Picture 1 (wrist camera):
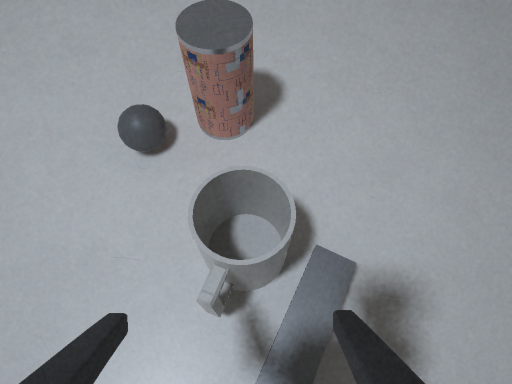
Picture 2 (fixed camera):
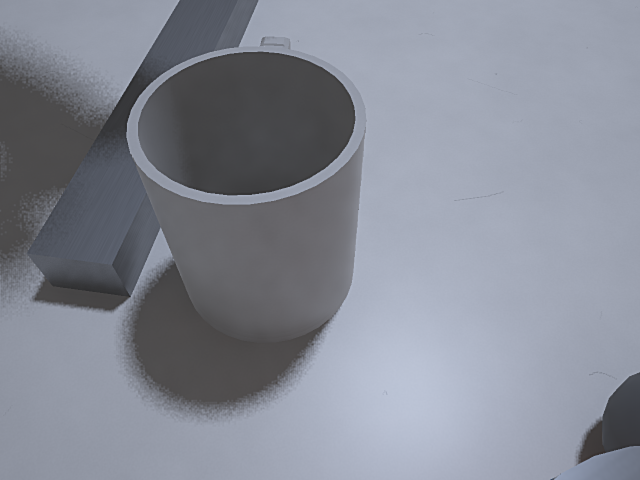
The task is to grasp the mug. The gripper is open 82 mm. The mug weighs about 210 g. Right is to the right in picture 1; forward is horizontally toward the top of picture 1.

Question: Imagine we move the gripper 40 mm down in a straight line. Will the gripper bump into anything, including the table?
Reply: No.
